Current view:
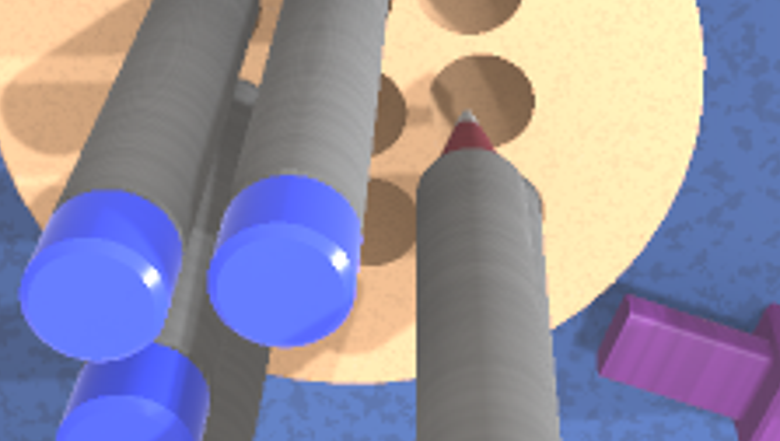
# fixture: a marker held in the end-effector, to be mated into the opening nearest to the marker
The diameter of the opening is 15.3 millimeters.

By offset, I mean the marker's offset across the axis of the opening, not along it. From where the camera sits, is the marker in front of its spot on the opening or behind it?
behind
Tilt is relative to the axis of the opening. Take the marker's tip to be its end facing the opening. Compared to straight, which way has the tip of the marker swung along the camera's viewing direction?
Toward the camera
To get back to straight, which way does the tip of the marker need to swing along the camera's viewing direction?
Away from the camera
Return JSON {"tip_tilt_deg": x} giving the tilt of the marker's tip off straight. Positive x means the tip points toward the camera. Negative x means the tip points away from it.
{"tip_tilt_deg": 1.6}
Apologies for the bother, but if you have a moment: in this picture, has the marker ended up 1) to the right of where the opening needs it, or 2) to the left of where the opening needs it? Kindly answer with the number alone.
2
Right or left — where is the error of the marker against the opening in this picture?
Left
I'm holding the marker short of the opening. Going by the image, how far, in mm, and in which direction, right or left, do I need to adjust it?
2.1 mm, right
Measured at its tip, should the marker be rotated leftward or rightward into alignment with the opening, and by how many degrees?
Rightward, 1.6°
